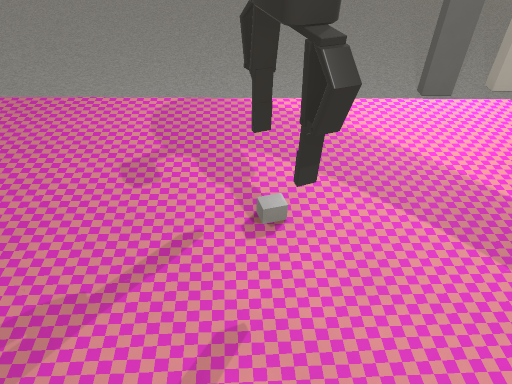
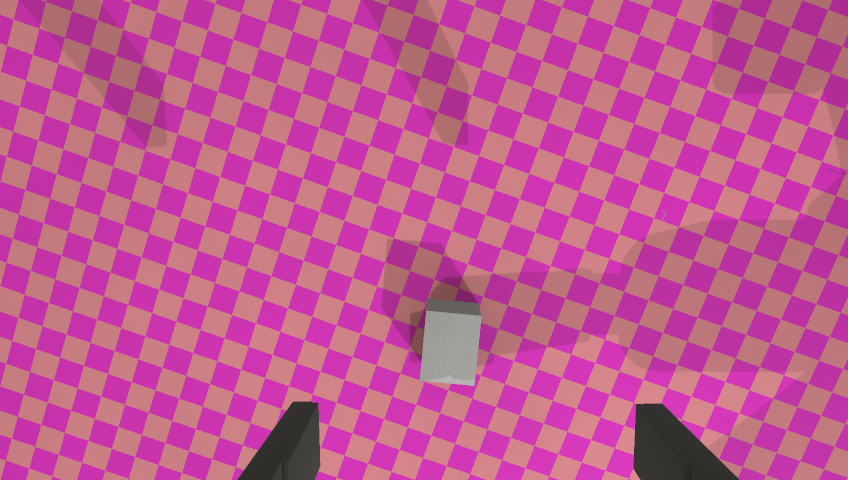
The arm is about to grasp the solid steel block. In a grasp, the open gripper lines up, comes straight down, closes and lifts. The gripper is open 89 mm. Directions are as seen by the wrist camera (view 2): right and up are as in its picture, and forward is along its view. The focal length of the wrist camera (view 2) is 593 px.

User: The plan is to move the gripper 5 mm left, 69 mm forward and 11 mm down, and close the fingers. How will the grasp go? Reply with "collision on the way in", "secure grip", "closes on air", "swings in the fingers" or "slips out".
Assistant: closes on air
